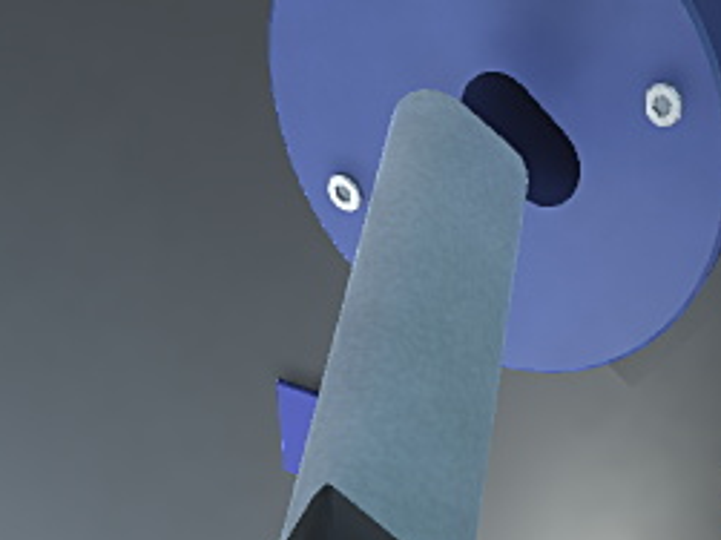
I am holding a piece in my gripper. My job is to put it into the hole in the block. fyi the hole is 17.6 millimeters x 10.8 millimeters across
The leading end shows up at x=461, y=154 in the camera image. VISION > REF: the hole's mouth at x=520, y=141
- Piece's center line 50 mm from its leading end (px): x=397, y=477
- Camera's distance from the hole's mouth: 15.0 cm
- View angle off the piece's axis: 35 deg
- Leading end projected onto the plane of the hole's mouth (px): x=502, y=122
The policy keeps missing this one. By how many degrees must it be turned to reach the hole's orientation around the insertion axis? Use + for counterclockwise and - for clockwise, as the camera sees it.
4°
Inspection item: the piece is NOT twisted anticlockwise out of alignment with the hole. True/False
True
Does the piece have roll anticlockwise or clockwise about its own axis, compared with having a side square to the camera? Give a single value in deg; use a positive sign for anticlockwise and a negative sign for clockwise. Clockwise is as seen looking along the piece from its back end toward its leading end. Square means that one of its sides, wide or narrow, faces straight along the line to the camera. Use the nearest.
-25
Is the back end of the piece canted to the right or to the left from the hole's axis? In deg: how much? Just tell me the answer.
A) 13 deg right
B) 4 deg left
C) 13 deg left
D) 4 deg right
A
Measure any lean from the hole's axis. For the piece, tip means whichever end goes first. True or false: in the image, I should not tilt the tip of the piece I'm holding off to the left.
True
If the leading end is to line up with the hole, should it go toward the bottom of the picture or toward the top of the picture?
Down
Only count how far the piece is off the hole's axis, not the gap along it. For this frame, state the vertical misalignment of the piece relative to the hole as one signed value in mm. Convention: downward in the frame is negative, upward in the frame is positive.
+2.2 mm
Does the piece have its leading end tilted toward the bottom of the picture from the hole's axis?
No
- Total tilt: 20 deg
